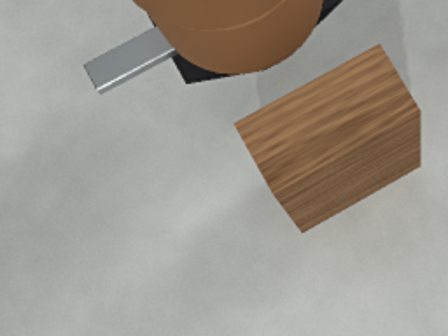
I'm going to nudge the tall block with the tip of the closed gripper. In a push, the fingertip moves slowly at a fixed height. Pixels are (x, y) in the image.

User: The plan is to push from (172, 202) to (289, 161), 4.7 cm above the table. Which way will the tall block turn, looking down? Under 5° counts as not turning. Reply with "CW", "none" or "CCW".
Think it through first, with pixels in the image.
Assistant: In the image, it goes mostly right.
The center of mass is at (337, 147).
The push's line passes through the center of mass.
Pushing right, through the center of mass, slides it with almost no turn.
Answer: none
